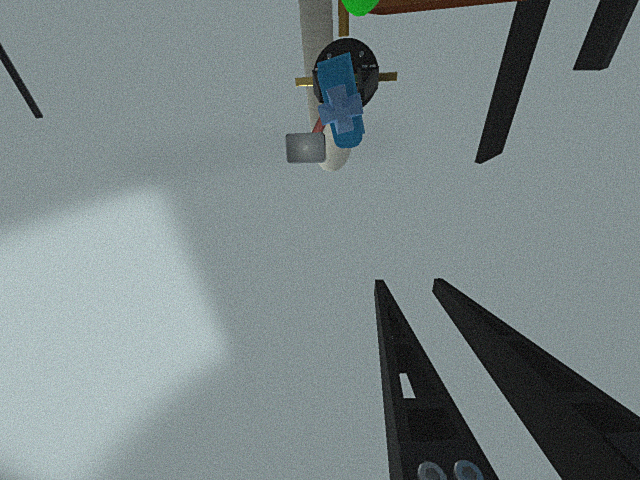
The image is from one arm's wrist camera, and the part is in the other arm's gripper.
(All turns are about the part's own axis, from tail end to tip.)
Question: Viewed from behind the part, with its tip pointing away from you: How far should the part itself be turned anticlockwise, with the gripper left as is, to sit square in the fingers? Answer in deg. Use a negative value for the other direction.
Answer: 13

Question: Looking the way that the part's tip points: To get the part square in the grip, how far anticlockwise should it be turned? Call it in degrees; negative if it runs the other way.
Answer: 13

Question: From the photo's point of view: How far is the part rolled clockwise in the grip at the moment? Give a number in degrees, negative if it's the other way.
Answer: -13
